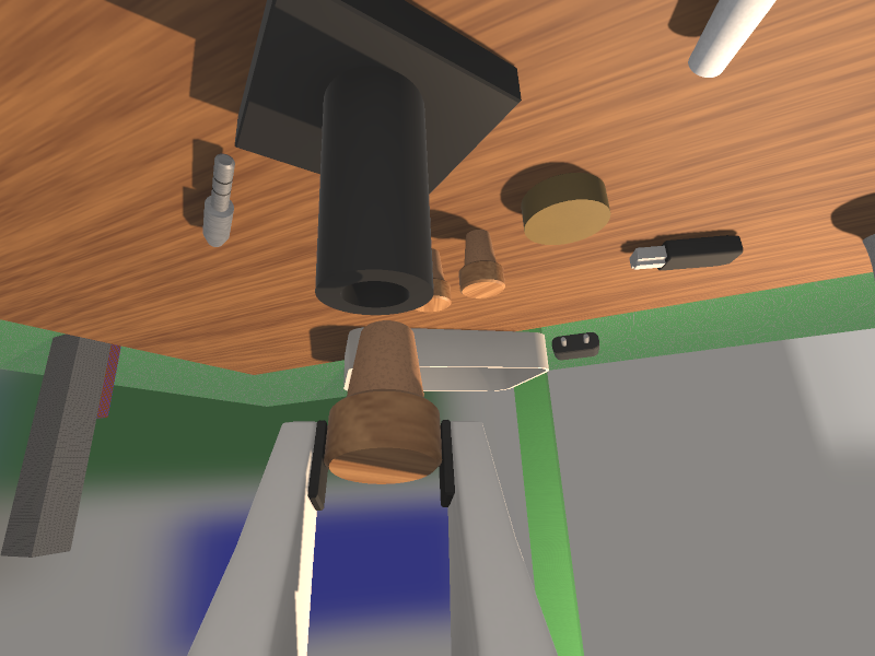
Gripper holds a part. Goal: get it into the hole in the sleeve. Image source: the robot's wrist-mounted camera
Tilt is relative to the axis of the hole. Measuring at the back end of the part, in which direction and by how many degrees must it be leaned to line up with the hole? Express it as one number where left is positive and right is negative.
-2.2°
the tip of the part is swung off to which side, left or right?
right
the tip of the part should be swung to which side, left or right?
left
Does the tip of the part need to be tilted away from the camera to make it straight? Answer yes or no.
no
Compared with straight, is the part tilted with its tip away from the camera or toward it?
It's tilted with its tip away from the camera.
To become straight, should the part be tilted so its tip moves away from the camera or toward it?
It should be tilted so its tip moves toward the camera.
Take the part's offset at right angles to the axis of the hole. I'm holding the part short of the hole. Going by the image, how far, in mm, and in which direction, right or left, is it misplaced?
3 mm, right
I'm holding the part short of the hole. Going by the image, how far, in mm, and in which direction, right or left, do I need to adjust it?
3 mm, left
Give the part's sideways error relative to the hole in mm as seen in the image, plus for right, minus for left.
+3 mm
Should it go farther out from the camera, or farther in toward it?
Farther out from the camera, 3 mm.
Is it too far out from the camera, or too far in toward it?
Too far in toward the camera, 3 mm.
